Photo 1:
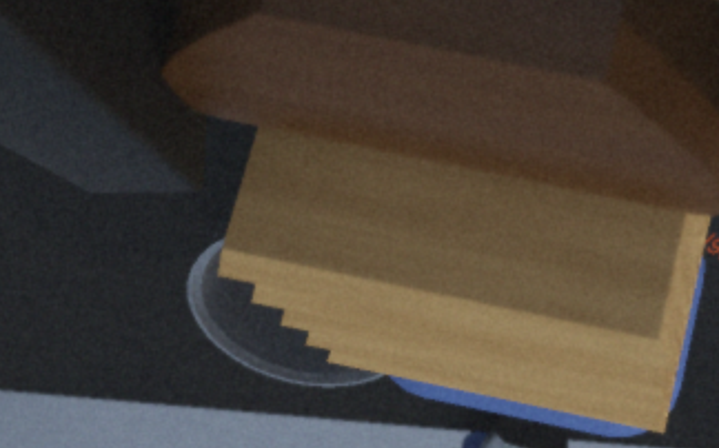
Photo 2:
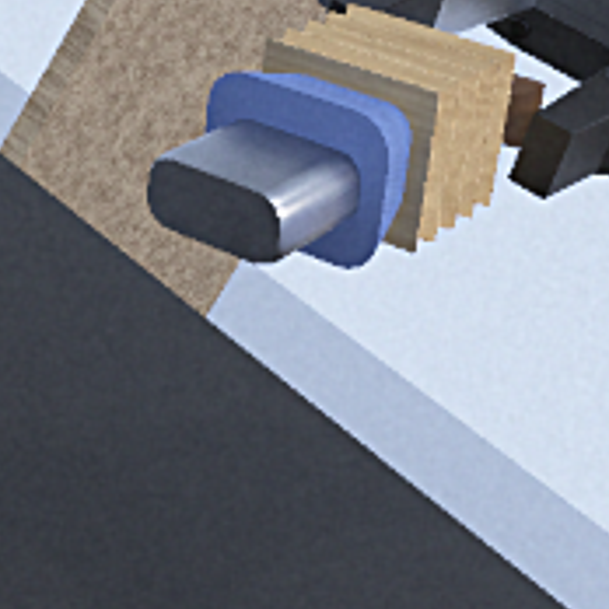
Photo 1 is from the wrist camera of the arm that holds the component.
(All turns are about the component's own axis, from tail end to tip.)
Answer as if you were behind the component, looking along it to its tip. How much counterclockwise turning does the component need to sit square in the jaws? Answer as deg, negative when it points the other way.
12
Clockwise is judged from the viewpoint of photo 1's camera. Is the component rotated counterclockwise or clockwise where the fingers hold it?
clockwise
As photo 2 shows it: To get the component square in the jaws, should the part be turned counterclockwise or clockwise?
clockwise
